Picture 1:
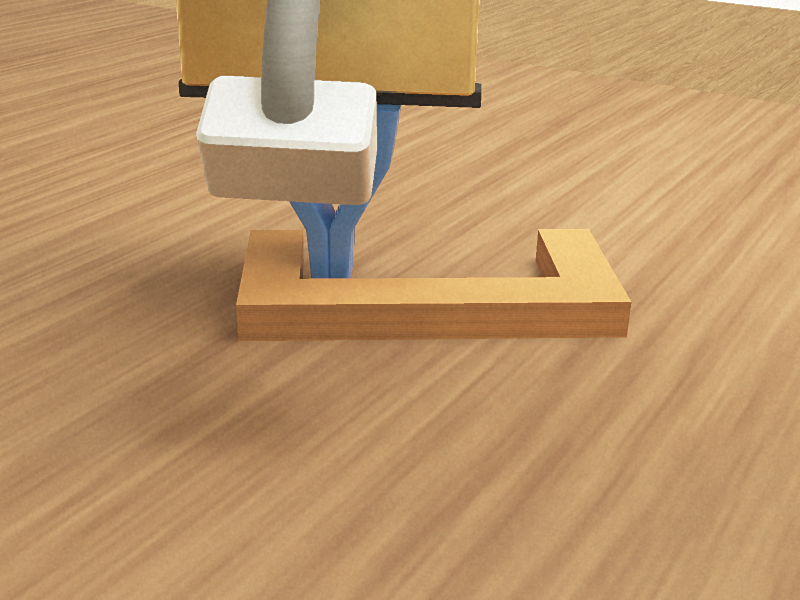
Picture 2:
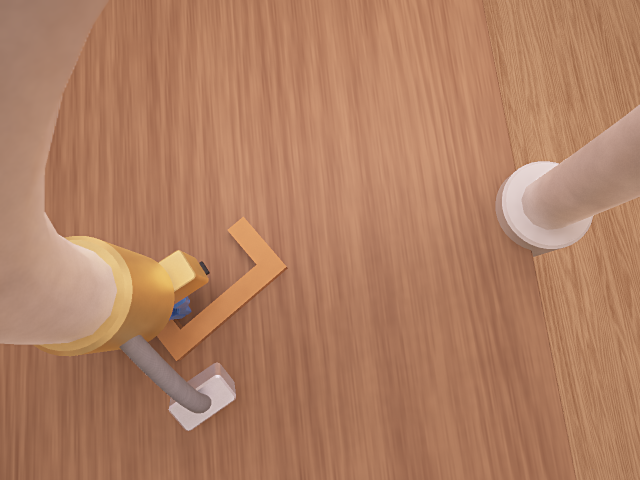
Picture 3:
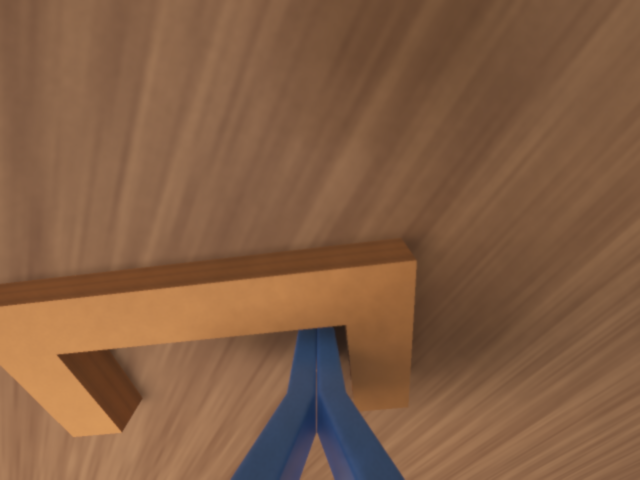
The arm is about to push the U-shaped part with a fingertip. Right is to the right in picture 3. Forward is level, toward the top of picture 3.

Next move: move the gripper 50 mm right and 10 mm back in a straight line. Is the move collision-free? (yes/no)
no
